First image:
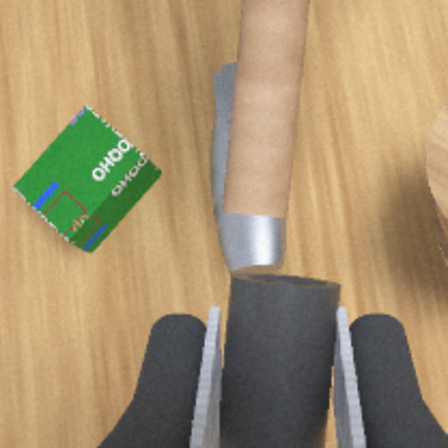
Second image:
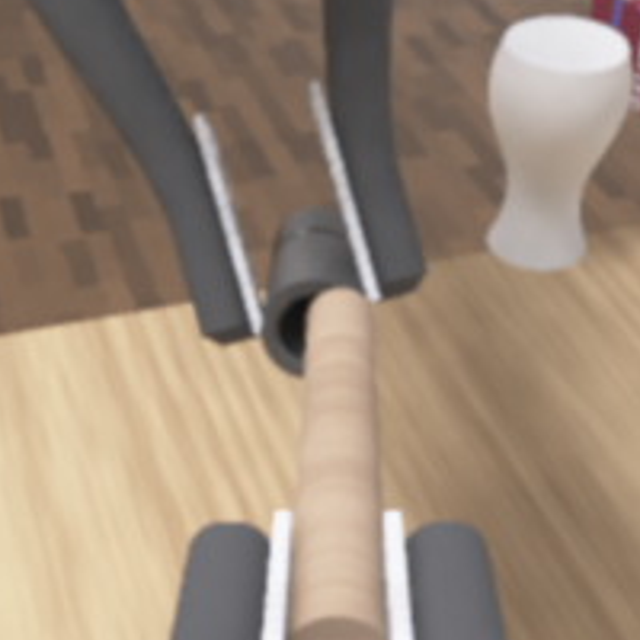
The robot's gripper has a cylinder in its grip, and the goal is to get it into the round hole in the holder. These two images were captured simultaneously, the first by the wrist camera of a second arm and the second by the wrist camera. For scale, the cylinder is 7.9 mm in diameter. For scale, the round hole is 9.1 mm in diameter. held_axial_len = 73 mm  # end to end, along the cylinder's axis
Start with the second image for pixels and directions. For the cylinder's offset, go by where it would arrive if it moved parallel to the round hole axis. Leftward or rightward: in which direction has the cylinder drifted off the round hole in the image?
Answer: Rightward
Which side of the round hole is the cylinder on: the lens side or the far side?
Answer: the lens side
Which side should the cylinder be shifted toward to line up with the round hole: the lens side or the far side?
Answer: the far side
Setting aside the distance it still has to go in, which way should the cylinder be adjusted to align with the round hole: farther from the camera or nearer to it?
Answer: Farther
